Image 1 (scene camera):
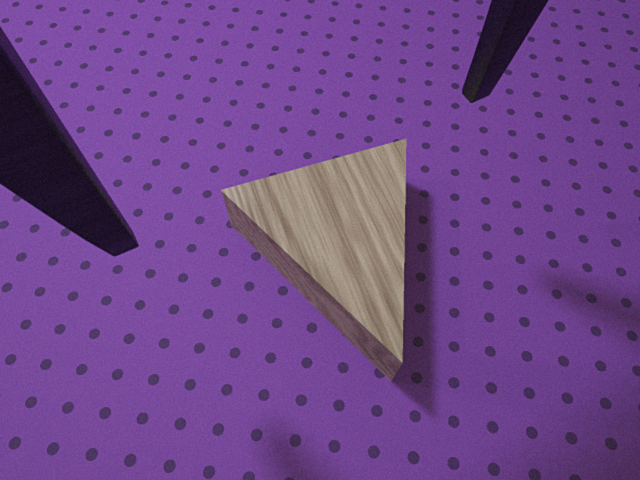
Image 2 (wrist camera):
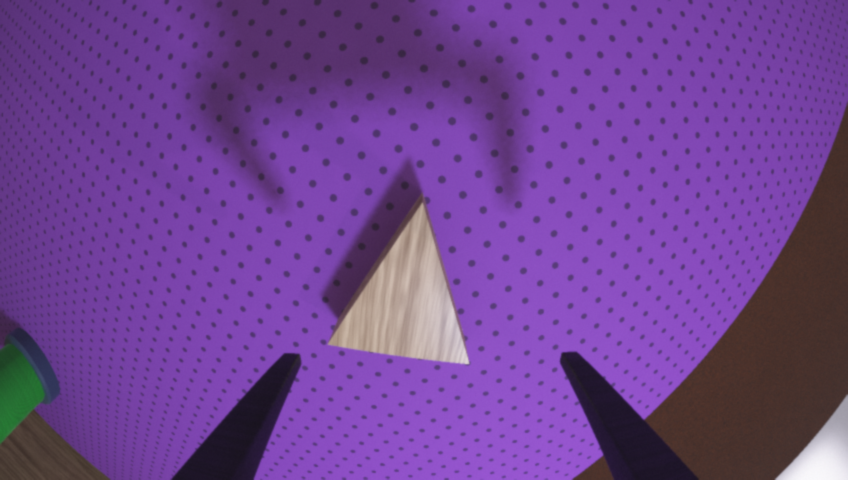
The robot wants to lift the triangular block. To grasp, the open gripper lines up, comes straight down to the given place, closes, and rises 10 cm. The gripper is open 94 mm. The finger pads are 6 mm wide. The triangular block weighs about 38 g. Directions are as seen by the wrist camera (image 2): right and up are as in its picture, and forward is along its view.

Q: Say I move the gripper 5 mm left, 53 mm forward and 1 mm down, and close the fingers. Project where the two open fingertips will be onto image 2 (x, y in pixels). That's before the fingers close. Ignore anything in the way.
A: (325, 327) and (512, 327)

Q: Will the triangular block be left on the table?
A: No.

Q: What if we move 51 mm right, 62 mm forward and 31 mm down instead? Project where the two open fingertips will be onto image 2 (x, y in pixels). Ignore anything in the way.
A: (436, 378) and (599, 367)

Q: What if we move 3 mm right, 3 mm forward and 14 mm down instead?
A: (313, 391) and (561, 388)
